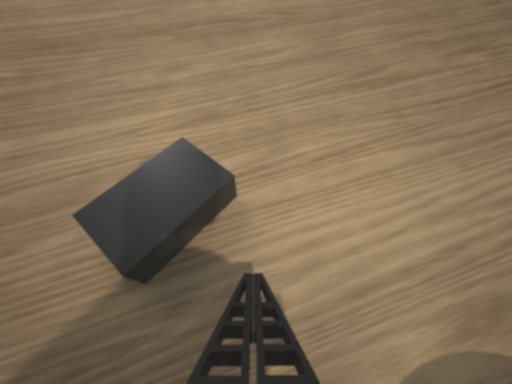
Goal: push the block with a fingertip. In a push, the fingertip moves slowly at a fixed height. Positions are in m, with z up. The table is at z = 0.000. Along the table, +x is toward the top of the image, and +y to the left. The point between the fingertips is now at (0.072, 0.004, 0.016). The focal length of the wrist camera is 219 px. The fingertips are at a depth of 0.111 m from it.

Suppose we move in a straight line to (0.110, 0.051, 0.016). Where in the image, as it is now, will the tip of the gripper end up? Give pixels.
(174, 209)

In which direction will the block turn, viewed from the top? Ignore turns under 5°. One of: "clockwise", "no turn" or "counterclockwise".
no turn

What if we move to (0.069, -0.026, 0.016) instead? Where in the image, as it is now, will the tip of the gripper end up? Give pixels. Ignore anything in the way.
(312, 284)

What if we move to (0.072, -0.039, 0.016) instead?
(338, 277)

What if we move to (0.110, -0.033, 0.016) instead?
(315, 211)
